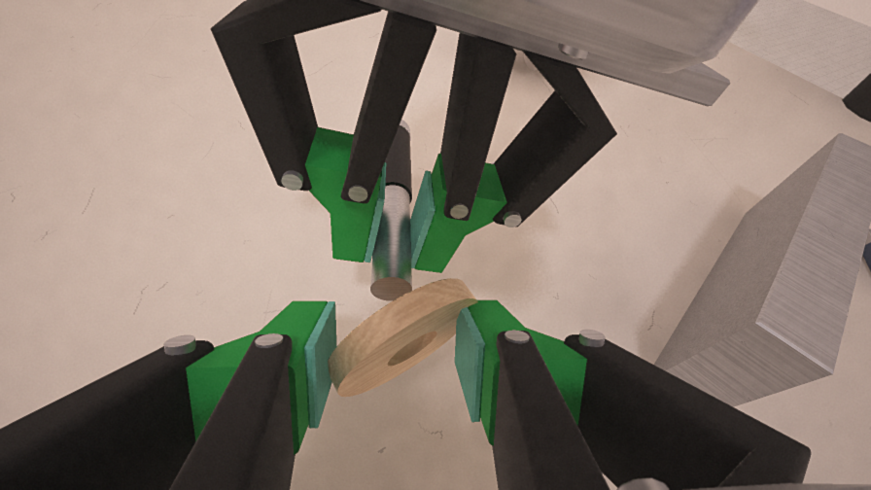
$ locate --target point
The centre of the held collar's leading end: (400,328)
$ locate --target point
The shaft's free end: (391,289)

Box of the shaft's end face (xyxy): [370, 277, 412, 301]
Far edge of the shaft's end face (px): (391,301)
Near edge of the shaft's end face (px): (391,277)
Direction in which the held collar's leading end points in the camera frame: [-0.55, -0.74, 0.40]
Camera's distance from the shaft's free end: 10.2 cm
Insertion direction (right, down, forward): [-0.06, -0.75, 0.66]
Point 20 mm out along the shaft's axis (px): (390,357)
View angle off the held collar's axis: 73.8 deg
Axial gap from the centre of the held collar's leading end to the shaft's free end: 1.1 cm
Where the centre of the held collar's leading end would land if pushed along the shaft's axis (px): (400,293)
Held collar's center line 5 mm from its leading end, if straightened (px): (400,345)
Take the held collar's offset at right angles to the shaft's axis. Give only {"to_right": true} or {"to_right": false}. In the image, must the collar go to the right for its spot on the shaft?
{"to_right": false}
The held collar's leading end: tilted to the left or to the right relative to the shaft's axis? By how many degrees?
Left, 30.6 deg
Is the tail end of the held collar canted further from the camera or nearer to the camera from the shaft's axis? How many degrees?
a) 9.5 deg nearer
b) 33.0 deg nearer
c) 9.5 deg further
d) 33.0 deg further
c
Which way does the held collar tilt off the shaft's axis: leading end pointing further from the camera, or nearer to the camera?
Nearer
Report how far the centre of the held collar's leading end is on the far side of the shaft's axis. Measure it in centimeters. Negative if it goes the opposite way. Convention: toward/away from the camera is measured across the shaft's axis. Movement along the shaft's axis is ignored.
0.2
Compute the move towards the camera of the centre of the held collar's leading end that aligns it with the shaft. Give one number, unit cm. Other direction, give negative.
0.2
